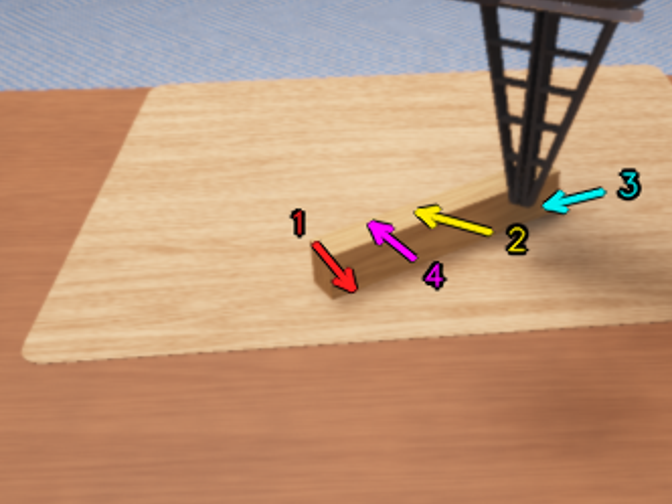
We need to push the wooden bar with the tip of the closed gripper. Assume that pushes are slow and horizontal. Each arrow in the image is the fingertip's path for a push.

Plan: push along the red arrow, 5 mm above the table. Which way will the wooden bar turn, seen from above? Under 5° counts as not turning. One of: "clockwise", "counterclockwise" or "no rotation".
counterclockwise
